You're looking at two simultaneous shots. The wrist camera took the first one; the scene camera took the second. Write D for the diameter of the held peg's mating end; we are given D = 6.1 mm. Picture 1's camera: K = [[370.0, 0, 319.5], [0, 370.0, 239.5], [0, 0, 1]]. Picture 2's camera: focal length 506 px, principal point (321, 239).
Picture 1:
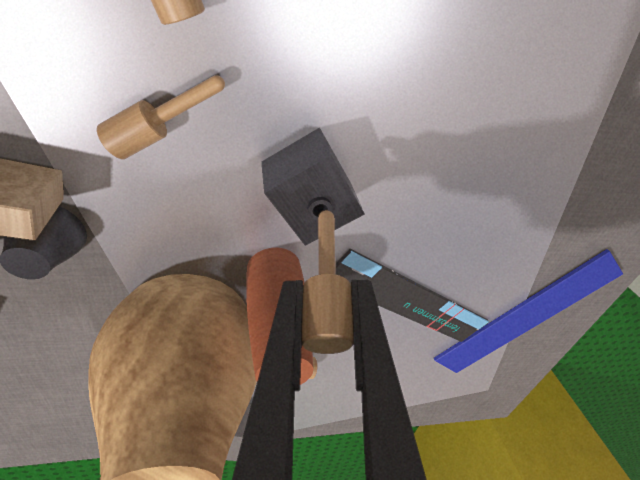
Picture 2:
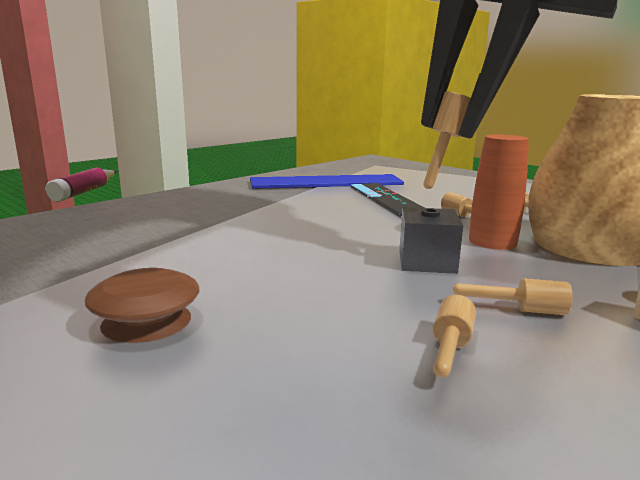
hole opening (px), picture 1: (320, 210)
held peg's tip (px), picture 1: (326, 212)
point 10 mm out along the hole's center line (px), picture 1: (324, 223)
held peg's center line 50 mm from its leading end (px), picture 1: (327, 332)
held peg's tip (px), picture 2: (426, 188)
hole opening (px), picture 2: (430, 210)
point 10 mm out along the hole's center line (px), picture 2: (432, 194)
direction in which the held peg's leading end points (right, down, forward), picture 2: [-0.29, 0.94, 0.20]
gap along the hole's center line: 15 mm
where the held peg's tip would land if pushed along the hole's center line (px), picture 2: (424, 214)
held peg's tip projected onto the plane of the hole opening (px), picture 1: (320, 192)
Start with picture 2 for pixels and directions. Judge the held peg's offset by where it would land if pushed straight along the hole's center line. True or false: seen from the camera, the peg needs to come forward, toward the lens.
False
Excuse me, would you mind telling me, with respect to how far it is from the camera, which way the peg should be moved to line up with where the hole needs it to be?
Farther from the camera
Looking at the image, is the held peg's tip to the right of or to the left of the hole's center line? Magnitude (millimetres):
left, 3 mm
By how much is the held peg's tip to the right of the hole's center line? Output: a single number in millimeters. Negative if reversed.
-3
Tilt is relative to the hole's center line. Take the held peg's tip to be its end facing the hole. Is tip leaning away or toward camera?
toward
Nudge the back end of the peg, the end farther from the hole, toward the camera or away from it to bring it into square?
Toward the camera
